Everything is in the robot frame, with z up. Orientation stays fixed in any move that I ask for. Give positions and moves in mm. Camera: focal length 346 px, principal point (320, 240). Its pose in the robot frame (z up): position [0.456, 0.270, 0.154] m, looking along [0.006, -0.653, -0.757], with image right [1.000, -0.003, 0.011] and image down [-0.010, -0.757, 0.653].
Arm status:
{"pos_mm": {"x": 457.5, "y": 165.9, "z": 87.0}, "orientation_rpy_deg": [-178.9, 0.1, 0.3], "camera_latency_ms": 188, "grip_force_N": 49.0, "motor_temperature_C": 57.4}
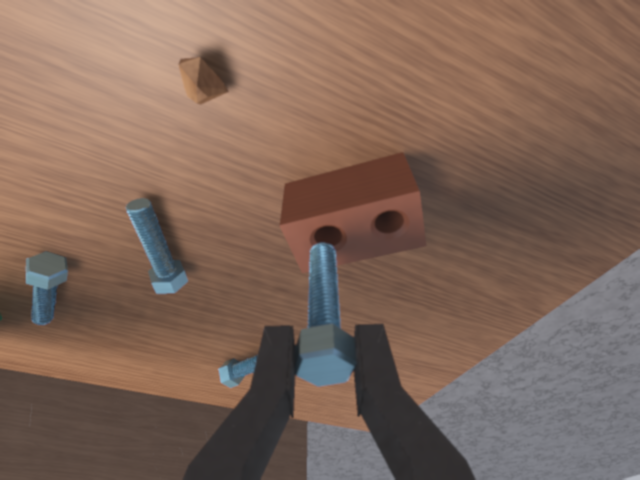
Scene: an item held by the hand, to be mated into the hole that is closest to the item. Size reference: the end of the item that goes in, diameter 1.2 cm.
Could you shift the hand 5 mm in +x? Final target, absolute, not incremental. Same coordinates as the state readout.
{"x": 462.5, "y": 165.9, "z": 87.0}
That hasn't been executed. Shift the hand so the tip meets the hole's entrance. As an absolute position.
{"x": 460.1, "y": 169.4, "z": 81.8}
